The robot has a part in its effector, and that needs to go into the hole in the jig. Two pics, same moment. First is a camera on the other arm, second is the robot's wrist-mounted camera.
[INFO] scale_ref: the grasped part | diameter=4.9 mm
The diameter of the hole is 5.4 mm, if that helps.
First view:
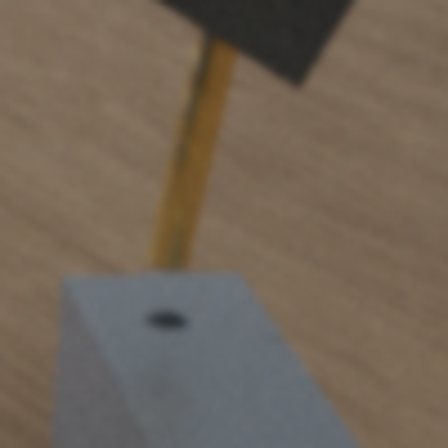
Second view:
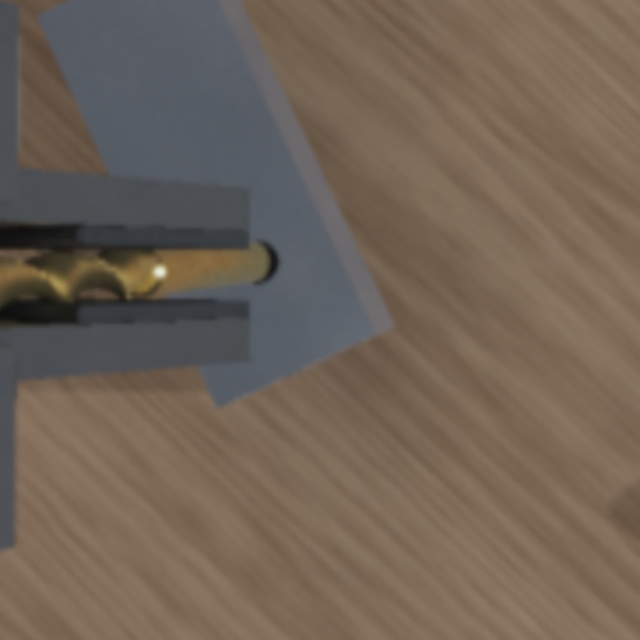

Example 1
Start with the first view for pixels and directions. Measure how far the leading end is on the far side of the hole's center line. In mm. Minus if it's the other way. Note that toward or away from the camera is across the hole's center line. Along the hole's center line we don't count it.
0.1
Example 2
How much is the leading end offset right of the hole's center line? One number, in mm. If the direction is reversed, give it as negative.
-0.7
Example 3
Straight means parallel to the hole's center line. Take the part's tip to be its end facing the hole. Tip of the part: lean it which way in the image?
Right
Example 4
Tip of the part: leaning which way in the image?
Left
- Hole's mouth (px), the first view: [167, 320]
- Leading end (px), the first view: [166, 265]
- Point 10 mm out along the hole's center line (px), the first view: [174, 238]
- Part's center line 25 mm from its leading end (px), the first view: [214, 57]
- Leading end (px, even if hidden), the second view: [251, 261]
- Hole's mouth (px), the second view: [257, 262]
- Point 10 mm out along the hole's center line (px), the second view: [239, 261]
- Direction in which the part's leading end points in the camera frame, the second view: [0.27, -0.02, 0.96]
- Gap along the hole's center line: 6.7 mm
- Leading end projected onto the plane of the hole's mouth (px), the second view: [262, 262]
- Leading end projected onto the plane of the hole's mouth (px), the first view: [161, 319]
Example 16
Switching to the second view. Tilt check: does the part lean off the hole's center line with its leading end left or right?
Right
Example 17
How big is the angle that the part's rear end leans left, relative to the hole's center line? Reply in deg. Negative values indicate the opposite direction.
7
